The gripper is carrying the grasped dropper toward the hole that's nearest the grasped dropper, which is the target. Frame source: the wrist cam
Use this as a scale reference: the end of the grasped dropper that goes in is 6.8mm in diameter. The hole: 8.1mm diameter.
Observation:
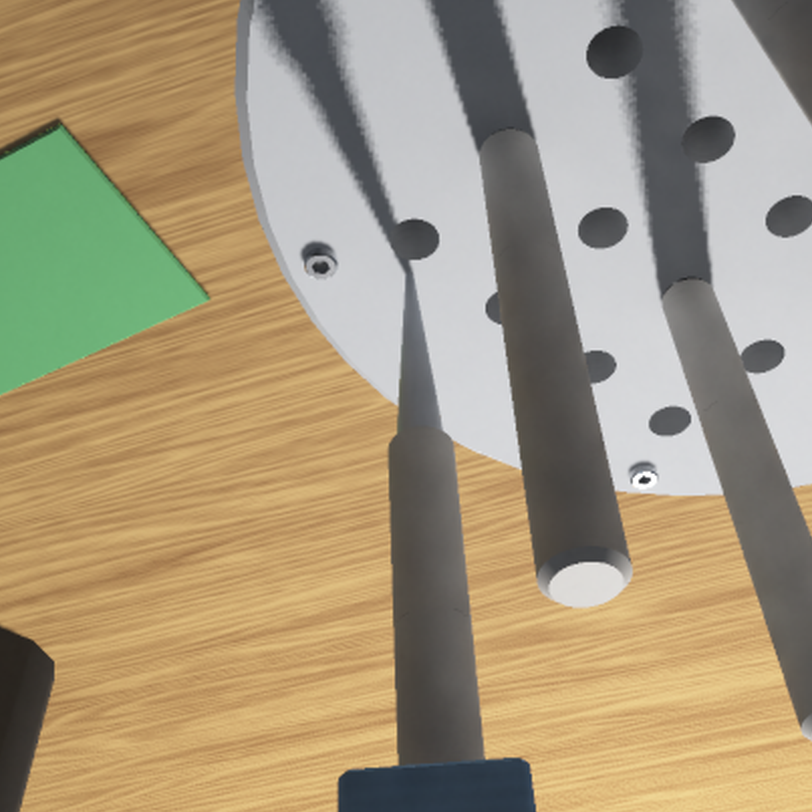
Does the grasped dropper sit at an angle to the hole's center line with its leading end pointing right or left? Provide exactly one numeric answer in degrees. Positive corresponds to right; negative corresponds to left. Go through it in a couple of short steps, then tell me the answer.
Leading end at (409, 274)
50 mm back along its center line: (425, 513)
If it were straight, that would be at (417, 514)
The difference has a component of 8.1 px right
At about 7.92 px/mm, that's 8.1 / 7.92 = 1.0 mm
Its rear end leans asin(1.0 / 50) = 1° that way, so its leading end points left
Answer: -1
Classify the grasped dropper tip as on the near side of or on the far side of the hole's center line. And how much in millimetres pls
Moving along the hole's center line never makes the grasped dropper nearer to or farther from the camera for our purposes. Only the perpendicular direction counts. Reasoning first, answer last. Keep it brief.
Leading end at (409, 274), hole at (414, 239)
Gap along the axis ≈ 0.2 mm
Pushed straight in, it lands at (409, 273)
Its miss has a component of 33.7 px to the far side
Scale that way ≈ 4.99 px/mm
Offset = 33.7 / 4.99 = 6.8 mm
Answer: 6.8 mm to the far side
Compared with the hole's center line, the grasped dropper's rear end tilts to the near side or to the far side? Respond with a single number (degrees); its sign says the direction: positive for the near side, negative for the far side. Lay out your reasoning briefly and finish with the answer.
If it were straight, the grasped dropper would be seen about 37° from end-on
It's seen about 37° from end-on
Its rear end leans 37 - 37 = 0°
Answer: 0
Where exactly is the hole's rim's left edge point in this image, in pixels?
(389, 240)
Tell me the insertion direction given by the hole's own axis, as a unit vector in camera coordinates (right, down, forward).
[-0.05, -0.64, 0.77]
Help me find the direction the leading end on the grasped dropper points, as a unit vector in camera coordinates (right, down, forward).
[-0.07, -0.63, 0.77]
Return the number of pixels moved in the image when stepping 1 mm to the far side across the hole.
5.1
